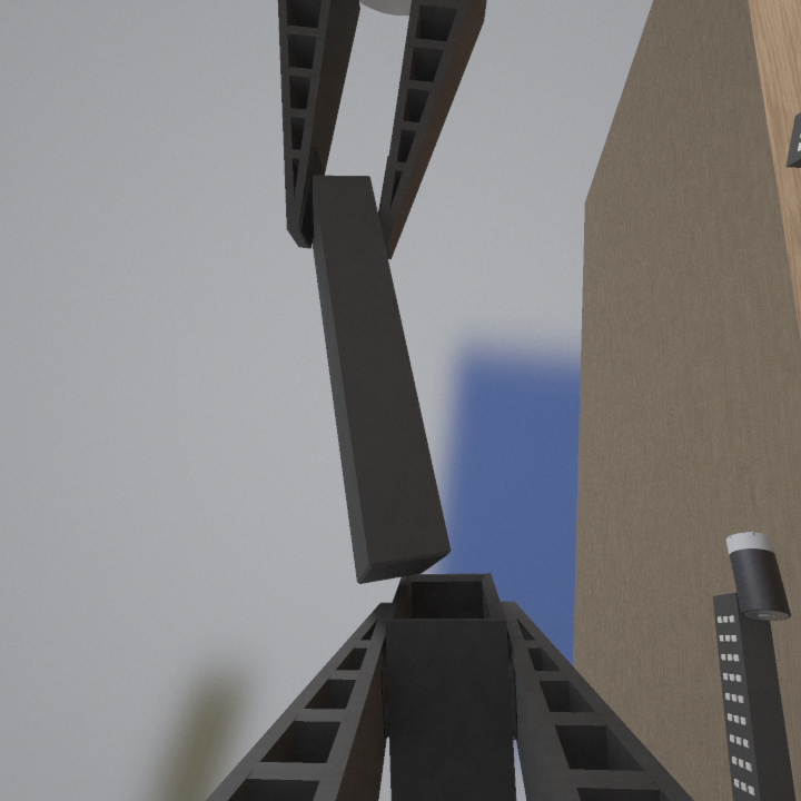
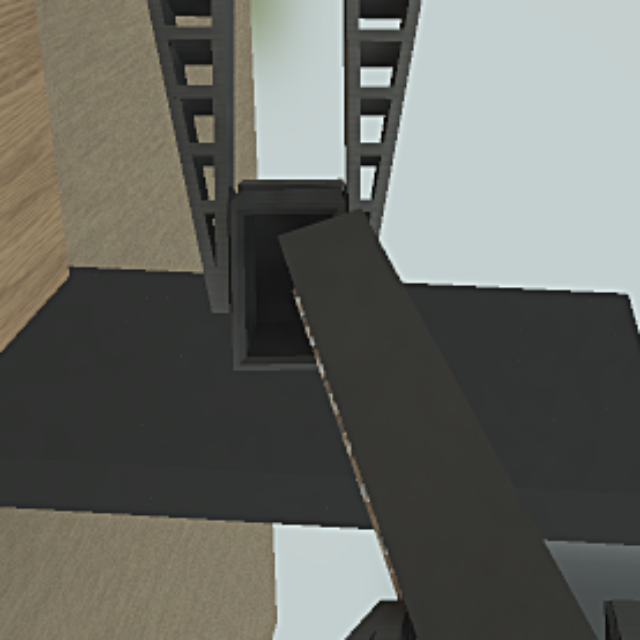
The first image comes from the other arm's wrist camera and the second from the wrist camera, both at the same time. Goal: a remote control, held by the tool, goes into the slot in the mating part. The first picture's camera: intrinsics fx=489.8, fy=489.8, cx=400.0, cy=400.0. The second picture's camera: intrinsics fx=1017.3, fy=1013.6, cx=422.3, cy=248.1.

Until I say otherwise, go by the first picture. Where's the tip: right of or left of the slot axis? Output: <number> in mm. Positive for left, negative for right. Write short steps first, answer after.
Tip at [399, 570], slot at [445, 593]
Gap along the axis ≈ 6.4 mm
Pushed straight in, it lands at [400, 596]
Its miss has a component of 44.9 px left
Scale that way ≈ 3.88 px/mm
Offset = 44.9 / 3.88 = 11.6 mm
Answer: 11.6
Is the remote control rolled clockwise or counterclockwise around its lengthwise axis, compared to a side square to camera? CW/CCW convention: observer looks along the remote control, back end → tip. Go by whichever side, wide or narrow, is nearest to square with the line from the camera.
Counterclockwise
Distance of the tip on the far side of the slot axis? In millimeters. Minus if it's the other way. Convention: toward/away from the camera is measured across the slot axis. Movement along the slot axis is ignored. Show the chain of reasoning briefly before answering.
Tip at [399, 570], slot at [445, 593]
Gap along the axis ≈ 6.4 mm
Pushed straight in, it lands at [400, 596]
Its miss has a component of 1.6 px towards the camera
Scale that way ≈ 1.17 px/mm
Offset = 1.6 / 1.17 = 1.4 mm
Answer: -1.4
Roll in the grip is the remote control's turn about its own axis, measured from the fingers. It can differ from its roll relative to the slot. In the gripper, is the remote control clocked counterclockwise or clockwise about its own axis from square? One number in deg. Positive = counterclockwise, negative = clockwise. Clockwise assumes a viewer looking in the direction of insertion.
9
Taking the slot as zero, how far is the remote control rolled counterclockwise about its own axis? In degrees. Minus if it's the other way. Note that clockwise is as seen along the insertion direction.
17
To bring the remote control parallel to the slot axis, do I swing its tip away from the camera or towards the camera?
Away
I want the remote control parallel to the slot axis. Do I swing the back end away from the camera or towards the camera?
Towards
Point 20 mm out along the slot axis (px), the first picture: [442, 515]
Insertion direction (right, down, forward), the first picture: [0.04, 0.99, -0.10]
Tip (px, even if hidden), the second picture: [338, 281]
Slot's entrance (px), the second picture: [288, 287]
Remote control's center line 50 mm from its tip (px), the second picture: [391, 405]
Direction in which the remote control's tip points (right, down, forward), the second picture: [-0.27, -0.43, 0.86]
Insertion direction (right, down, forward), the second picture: [-0.11, -0.12, 0.99]
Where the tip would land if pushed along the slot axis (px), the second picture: [337, 277]
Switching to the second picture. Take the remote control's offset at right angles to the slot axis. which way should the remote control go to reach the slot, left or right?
left
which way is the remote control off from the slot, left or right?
right
